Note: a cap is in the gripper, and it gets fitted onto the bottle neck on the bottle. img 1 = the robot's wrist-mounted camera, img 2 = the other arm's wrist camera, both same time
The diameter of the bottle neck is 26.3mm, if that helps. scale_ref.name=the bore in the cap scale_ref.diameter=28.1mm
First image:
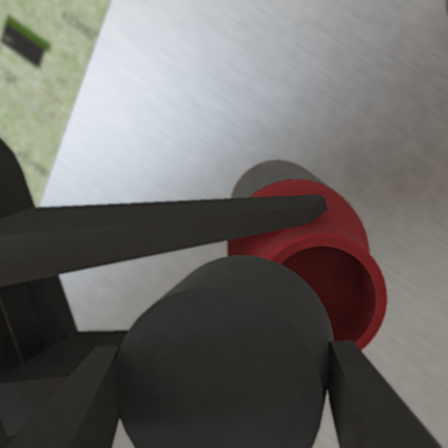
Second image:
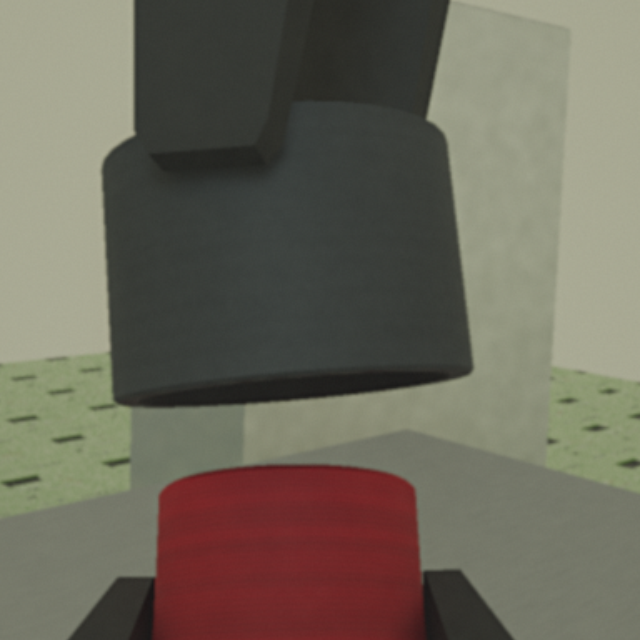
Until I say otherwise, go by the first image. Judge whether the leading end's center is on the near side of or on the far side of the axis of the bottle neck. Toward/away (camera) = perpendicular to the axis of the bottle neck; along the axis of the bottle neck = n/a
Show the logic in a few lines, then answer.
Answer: The first image: leading end at [245, 341], bottle neck at [321, 300]
The second image: leading end at [294, 390], bottle neck at [287, 491]
Let g be the gap along the axis, d the offset away from the first image's camera, and s the offset to the right in the first image
s ≈ -15.6 mm
In the first image it looks 0.8 mm out along the axis: 0.32 g + 0.93 d + 0.19 s = 0.8
In the second image it looks 8.9 mm out along the axis: 0.98 g + 0.02 d - 0.19 s = 8.9
Solving: g = 6.0 mm, d = 2.0 mm
=> Far side
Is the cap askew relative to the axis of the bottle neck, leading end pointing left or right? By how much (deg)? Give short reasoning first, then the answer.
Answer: Leading end at [245, 341]
20 mm back along its center line: [217, 389]
If it were straight, that would be at [248, 389]
The difference has a component of 30.4 px left
At about 6.63 px/mm, that's 30.4 / 6.63 = 4.6 mm
Its tail end leans asin(4.6 / 20) = 13° that way, so its leading end points right
=> Right, 13°
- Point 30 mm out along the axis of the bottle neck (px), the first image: [350, 362]
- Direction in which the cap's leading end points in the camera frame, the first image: [0.19, -0.08, 0.98]
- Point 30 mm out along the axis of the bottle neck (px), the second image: [284, 230]
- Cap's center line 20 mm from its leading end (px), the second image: [276, 178]
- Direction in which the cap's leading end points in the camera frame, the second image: [0.09, 0.98, -0.18]
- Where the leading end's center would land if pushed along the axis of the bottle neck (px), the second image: [295, 455]
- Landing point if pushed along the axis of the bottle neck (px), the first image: [245, 330]
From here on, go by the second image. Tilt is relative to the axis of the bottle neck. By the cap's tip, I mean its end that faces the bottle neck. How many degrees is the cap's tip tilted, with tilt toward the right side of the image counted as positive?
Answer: 4°
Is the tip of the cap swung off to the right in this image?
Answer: Yes.
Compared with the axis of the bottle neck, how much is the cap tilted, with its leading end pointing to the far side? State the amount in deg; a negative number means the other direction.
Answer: +13
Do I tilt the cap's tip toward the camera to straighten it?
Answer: Yes.
